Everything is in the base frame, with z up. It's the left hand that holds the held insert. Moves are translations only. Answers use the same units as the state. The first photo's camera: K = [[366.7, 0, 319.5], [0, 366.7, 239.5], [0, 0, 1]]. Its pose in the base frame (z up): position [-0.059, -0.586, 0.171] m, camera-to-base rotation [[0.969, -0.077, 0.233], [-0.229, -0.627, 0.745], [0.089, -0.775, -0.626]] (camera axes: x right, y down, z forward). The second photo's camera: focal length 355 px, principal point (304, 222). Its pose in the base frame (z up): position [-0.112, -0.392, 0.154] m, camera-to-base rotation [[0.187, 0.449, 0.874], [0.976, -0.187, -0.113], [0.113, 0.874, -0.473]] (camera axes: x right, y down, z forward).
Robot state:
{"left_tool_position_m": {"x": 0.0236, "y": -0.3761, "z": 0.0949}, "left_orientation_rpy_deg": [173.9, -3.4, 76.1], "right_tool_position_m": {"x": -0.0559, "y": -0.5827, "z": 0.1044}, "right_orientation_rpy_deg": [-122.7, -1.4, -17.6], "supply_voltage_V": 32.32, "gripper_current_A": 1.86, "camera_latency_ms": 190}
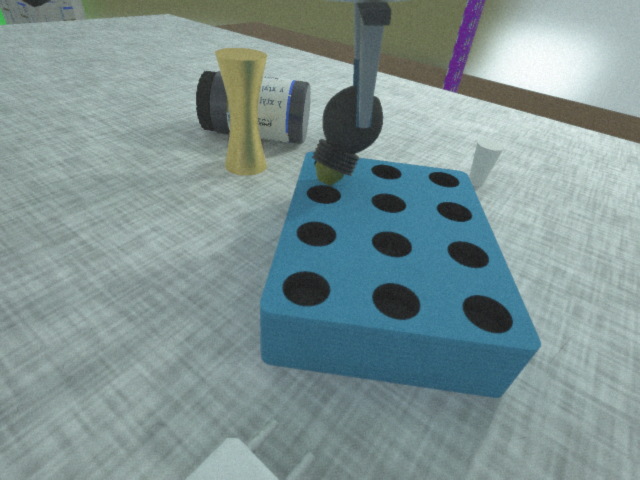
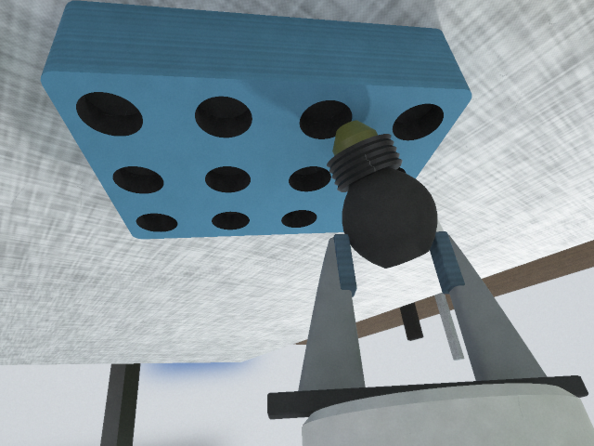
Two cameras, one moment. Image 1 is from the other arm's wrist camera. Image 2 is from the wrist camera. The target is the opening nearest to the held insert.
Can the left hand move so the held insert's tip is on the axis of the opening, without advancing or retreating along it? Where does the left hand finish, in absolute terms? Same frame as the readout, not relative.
{"x": 0.0215, "y": -0.3845, "z": 0.0949}
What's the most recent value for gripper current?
1.86 A
